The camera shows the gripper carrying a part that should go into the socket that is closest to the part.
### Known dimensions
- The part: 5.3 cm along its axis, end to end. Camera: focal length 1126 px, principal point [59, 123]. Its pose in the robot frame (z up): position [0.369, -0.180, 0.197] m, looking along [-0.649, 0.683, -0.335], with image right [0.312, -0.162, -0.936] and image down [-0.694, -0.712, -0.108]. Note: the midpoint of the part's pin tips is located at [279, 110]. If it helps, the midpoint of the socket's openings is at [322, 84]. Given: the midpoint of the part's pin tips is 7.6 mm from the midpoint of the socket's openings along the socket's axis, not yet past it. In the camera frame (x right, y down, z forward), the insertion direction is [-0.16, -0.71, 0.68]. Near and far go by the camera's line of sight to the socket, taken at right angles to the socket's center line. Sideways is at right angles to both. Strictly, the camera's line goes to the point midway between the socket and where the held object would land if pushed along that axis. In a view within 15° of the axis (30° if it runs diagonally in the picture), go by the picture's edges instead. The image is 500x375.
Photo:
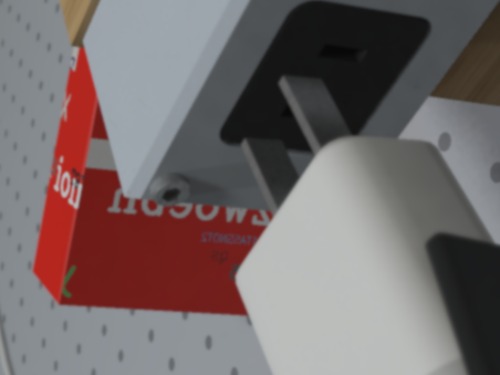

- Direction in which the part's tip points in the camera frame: [-0.22, -0.72, 0.66]
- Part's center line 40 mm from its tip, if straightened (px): [377, 344]
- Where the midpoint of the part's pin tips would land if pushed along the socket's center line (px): [264, 74]
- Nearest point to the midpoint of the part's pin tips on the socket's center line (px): [339, 119]
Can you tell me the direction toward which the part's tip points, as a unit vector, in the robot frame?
[0.00, 1.00, 0.07]
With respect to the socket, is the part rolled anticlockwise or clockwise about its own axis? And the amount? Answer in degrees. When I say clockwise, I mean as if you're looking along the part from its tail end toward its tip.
0°
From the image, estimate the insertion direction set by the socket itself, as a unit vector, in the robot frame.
[0.00, 1.00, 0.00]
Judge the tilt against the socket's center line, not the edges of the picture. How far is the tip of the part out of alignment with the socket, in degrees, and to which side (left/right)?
3 degrees, left
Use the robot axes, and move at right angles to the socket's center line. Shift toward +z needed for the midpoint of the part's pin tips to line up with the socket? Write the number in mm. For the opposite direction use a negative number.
-10
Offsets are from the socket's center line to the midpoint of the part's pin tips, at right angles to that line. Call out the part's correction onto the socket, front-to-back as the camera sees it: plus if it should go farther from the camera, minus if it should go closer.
+7 mm
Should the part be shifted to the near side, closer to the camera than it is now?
No
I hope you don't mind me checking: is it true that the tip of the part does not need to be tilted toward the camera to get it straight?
Yes
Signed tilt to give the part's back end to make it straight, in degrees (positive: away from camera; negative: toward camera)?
-3°
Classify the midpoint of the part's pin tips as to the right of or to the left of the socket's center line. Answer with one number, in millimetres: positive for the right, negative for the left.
-7
